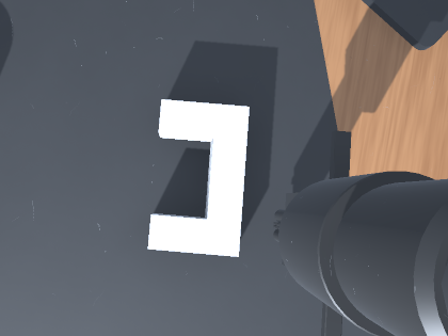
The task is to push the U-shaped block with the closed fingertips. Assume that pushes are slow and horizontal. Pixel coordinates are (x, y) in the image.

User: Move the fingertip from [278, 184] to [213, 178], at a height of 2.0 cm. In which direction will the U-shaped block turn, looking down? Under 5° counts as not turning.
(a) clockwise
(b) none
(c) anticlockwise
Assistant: b
